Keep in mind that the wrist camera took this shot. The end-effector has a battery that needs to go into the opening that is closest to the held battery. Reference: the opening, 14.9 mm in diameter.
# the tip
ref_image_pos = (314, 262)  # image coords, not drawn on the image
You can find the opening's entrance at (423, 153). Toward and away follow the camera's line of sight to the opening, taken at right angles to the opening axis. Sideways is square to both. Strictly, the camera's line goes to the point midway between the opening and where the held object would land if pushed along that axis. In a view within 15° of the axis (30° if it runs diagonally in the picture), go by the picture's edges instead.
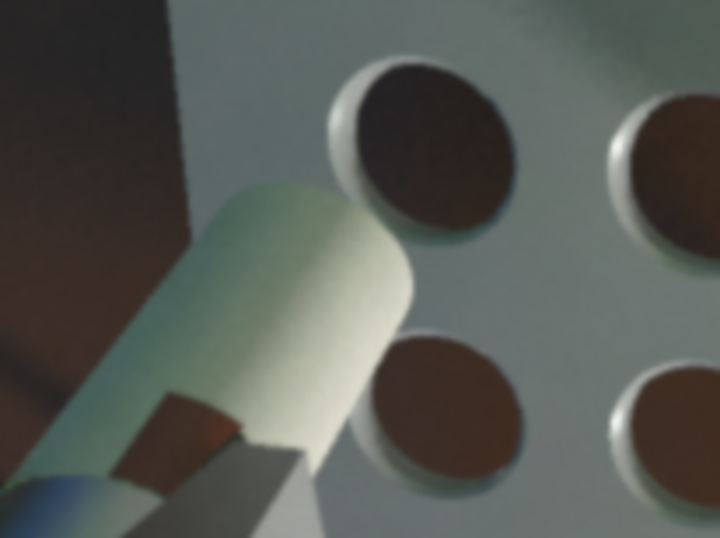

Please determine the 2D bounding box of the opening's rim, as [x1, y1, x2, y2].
[335, 64, 510, 239]
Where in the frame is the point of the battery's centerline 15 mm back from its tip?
(230, 389)
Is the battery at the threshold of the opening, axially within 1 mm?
No
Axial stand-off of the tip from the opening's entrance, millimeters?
19.7 mm
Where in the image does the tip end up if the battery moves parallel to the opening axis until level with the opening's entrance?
(430, 198)
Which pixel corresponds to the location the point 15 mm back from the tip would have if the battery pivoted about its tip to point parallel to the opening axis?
(200, 325)
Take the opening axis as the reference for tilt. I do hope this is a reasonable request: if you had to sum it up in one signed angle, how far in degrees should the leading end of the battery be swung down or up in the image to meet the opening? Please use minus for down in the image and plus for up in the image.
-18°
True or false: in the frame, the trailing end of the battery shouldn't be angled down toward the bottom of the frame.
True
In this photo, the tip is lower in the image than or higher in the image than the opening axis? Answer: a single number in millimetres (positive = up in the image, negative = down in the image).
-3.5
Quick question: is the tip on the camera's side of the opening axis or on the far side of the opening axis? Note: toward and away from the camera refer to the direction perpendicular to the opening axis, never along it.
Far side
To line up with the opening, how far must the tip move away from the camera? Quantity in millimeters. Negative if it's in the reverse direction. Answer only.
-1.6
